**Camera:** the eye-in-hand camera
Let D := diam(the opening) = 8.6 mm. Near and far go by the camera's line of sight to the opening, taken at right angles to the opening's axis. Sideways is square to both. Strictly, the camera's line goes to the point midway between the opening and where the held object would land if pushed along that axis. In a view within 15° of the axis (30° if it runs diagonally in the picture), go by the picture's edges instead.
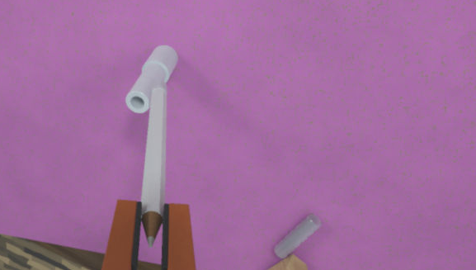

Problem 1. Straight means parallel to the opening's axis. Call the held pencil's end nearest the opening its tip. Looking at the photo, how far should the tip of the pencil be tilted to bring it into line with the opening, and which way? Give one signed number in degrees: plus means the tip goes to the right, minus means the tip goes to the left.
10.2°
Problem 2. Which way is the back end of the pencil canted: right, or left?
It's canted right.
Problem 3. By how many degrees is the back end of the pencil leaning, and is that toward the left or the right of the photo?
10.2°, toward the right.
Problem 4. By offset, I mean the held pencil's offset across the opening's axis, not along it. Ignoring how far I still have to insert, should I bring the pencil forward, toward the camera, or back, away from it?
I should bring it back.
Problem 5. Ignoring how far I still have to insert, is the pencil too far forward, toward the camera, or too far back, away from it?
It's too far forward.
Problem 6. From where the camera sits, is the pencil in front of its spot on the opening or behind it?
in front
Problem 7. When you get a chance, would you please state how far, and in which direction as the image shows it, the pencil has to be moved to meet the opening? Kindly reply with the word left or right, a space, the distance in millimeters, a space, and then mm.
left 6.1 mm
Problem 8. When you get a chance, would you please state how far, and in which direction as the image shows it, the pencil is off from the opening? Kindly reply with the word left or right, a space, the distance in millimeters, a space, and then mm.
right 6.1 mm
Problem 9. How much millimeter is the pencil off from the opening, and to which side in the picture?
6.1 mm to the right
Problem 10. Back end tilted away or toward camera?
toward
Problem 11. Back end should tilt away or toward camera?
away
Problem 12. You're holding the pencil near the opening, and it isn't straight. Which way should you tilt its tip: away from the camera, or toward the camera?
toward
